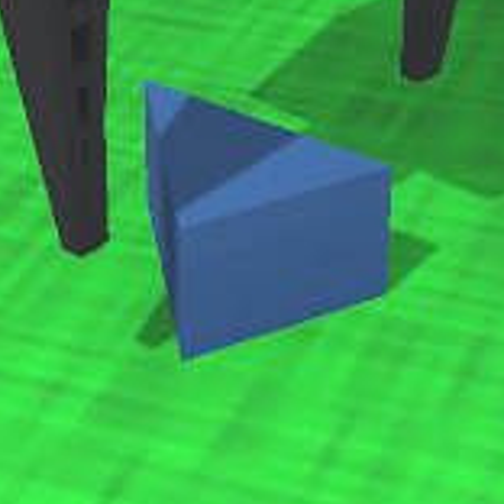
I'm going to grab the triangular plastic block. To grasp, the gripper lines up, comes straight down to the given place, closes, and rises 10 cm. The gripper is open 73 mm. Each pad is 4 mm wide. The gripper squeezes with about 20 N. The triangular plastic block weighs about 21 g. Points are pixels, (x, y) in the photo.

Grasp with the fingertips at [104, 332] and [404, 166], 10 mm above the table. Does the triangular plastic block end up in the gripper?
Yes.
